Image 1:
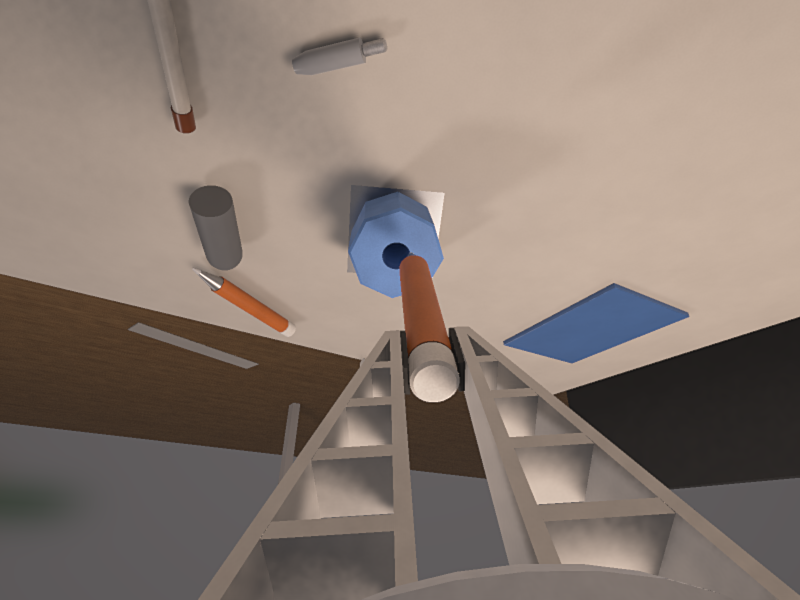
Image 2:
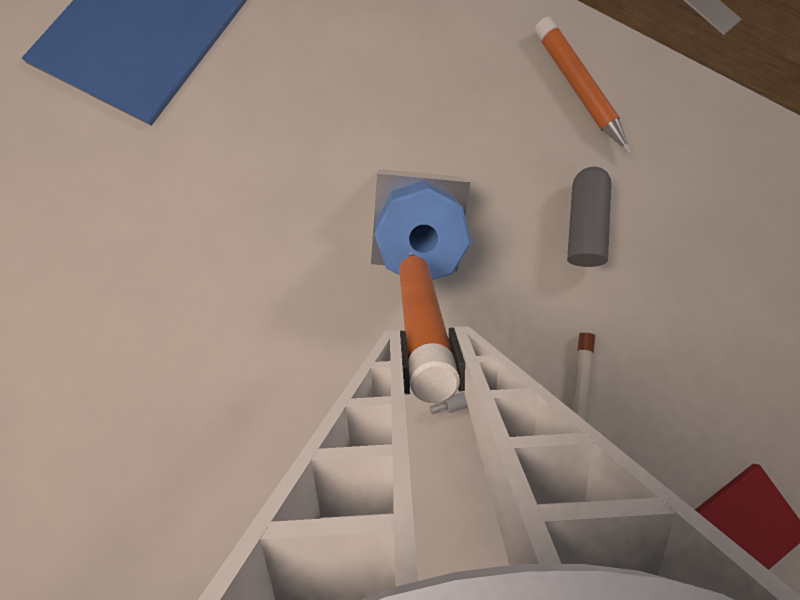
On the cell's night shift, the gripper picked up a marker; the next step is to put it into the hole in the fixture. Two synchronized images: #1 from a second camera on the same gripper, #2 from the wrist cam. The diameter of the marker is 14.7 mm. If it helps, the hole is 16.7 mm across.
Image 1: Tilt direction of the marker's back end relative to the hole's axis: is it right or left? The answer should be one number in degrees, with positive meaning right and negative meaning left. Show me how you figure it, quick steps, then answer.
Leading end at x=410, y=253
50 mm back along its center line: x=417, y=287
If it were straight, that would be at x=418, y=291
The difference has a component of 0.6 px left
At about 2.22 px/mm, that's 0.6 / 2.22 = 0.3 mm
Its back end leans asin(0.3 / 50) = 0° that way
Answer: 0
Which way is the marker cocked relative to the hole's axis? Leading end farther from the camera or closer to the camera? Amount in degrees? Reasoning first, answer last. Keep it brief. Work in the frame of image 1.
Leading end at x=410, y=253
50 mm back along its center line: x=417, y=287
If it were straight, that would be at x=418, y=291
The difference has a component of 4.8 px closer to the camera
At about 2.01 px/mm, that's 4.8 / 2.01 = 2.4 mm
Its back end leans asin(2.4 / 50) = 3° that way, so its leading end points farther from the camera
Answer: farther, 3°
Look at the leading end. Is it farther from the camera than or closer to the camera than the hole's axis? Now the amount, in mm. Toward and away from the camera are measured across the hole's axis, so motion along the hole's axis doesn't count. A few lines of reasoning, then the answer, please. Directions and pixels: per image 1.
Image 1: leading end at x=410, y=253, hole at x=396, y=256
Image 2: leading end at x=411, y=253, hole at x=423, y=238
Let g be the gap along the axis, d the offset away from image 1's camera, and s the offset to the right in image 1
s ≈ 8.4 mm
In image 1 it looks -0.7 mm out along the axis: 0.35 g + 0.93 d - 0.04 s = -0.7
In image 2 it looks 5.8 mm out along the axis: 0.24 g - 0.96 d - 0.16 s = 5.8
Solving: g = 11.3 mm, d = -4.6 mm
Answer: closer, 4.6 mm
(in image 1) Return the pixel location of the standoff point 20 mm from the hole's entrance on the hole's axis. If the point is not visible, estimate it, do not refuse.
x=397, y=269
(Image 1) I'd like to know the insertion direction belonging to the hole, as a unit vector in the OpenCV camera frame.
[-0.05, -0.44, 0.90]
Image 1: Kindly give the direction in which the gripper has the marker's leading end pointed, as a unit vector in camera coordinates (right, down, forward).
[-0.03, -0.40, 0.92]
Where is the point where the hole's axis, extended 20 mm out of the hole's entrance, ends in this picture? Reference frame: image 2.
x=426, y=247
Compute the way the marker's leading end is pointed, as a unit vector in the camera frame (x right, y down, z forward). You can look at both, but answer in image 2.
[-0.03, -0.40, 0.92]
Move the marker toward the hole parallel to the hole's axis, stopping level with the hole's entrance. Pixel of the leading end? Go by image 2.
x=410, y=248
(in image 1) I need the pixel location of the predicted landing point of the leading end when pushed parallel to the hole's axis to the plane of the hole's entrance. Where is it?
x=409, y=246
